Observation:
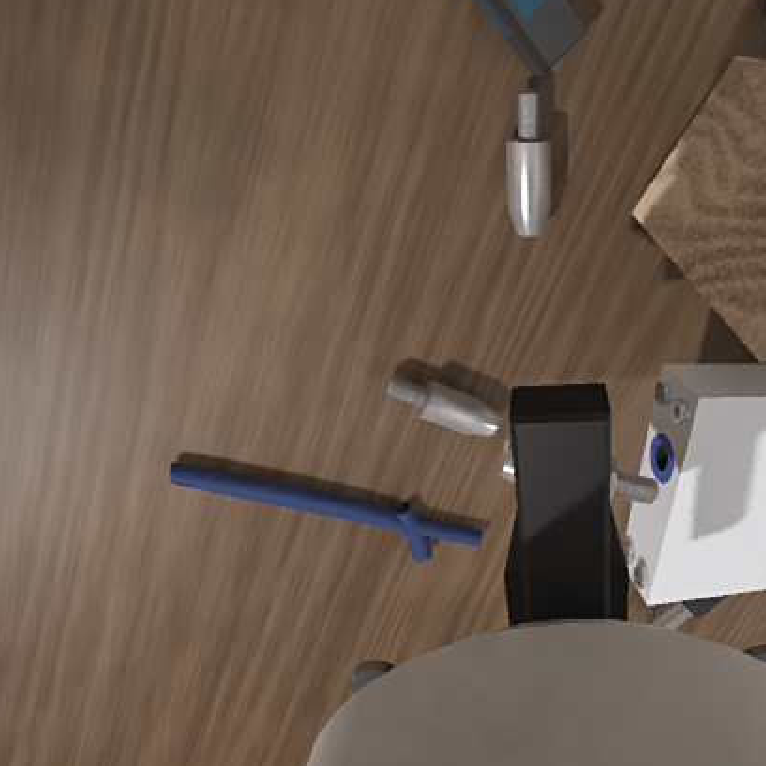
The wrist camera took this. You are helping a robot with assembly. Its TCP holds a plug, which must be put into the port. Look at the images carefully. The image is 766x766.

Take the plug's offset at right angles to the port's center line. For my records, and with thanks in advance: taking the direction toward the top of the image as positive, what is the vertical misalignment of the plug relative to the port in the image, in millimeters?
-8 mm
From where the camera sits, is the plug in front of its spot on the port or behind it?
in front
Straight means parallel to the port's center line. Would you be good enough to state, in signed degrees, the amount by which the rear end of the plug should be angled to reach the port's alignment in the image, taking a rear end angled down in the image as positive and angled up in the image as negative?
+16°
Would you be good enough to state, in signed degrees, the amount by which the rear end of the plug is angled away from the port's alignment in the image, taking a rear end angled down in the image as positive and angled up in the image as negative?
-16°
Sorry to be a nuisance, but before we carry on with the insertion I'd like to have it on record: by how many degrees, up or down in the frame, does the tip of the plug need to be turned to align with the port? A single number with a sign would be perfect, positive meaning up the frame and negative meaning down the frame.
+16°
